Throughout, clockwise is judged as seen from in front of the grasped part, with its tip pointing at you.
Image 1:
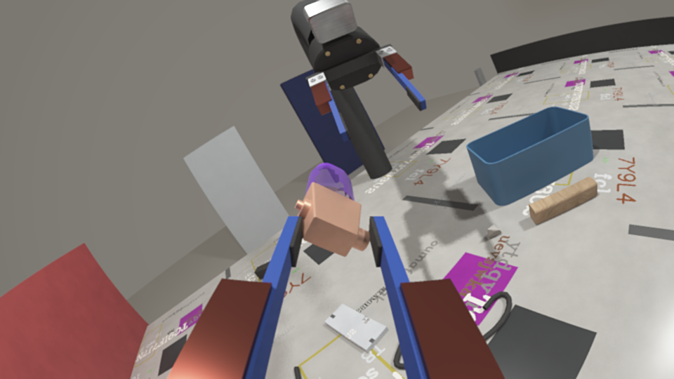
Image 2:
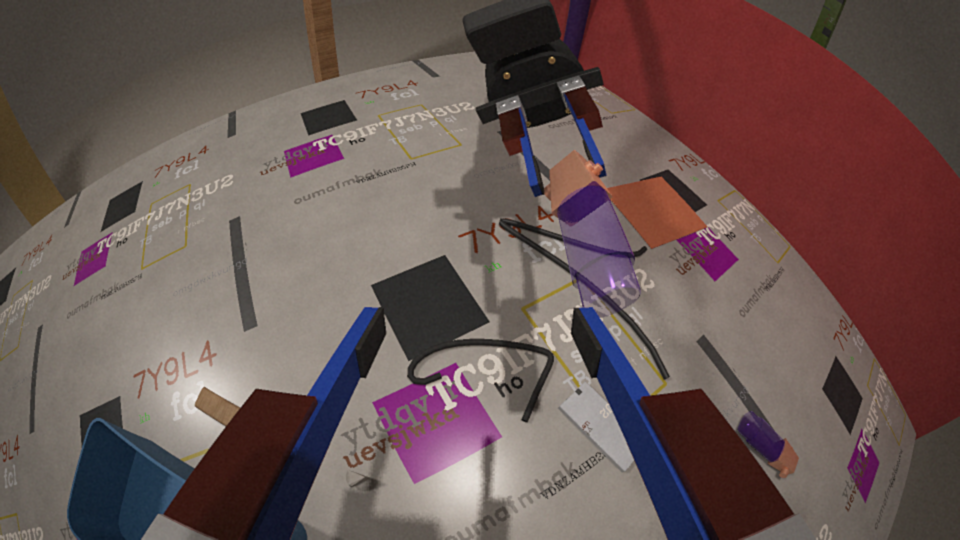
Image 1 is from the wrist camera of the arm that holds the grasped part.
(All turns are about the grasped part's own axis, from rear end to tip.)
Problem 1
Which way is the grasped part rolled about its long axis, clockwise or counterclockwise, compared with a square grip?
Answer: counterclockwise
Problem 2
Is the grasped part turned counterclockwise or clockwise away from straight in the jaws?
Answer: counterclockwise
